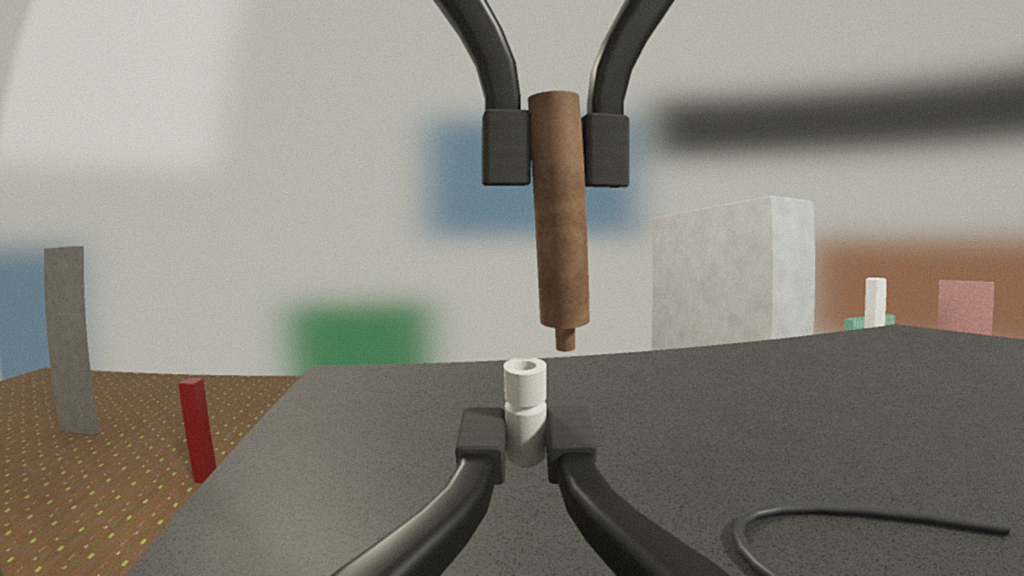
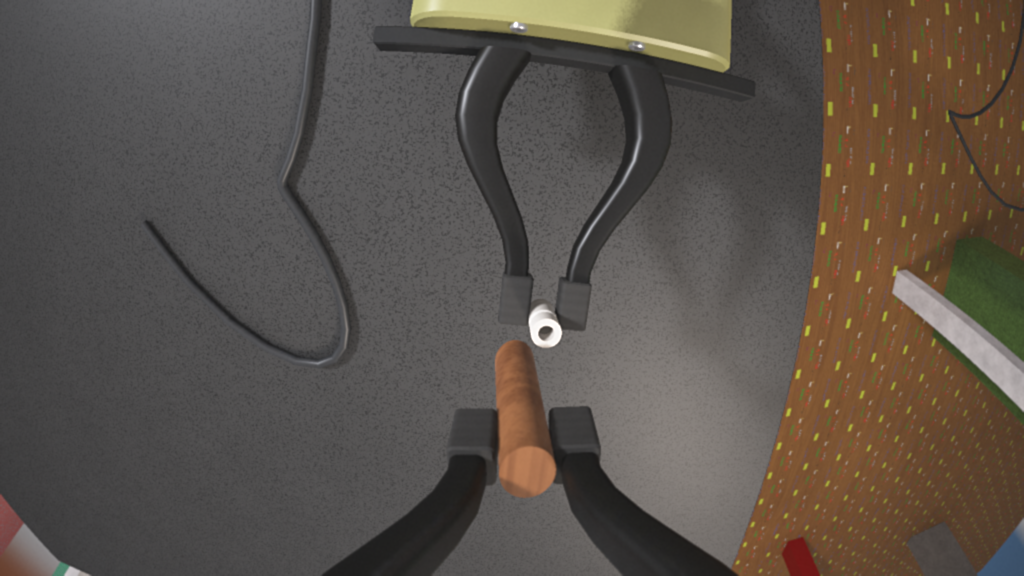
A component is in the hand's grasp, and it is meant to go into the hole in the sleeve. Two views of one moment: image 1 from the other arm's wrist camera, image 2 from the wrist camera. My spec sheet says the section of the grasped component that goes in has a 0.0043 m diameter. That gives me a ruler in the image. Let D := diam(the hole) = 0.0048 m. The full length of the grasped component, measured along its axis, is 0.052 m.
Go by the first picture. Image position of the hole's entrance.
(525, 365)
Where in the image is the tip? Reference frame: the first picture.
(565, 348)
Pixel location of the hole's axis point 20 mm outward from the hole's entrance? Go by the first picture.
(523, 268)
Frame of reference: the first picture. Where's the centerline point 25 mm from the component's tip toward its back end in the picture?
(561, 230)
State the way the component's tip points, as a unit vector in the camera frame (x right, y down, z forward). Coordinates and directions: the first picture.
[0.06, 0.98, 0.18]
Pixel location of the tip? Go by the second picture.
(513, 351)
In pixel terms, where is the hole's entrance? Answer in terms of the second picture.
(546, 333)
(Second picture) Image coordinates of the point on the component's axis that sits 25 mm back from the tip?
(518, 397)
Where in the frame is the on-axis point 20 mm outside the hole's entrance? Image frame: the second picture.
(553, 360)
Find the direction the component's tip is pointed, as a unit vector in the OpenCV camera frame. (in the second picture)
[-0.05, -0.31, 0.95]
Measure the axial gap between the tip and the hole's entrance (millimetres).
1.0
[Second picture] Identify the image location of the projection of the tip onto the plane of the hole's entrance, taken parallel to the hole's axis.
(513, 350)
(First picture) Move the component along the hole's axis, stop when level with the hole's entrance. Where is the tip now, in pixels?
(565, 353)
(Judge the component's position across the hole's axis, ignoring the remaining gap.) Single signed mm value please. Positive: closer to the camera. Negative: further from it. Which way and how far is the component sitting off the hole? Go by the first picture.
-6.3
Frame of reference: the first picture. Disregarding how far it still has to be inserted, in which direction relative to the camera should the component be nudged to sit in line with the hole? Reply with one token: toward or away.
toward
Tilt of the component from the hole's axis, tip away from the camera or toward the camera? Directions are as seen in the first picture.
Toward
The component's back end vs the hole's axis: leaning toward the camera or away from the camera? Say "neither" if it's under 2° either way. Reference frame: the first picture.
Away
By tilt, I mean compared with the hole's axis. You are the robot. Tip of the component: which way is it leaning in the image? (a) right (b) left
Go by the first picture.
a
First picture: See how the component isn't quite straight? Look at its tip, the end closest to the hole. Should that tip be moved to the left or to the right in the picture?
Left
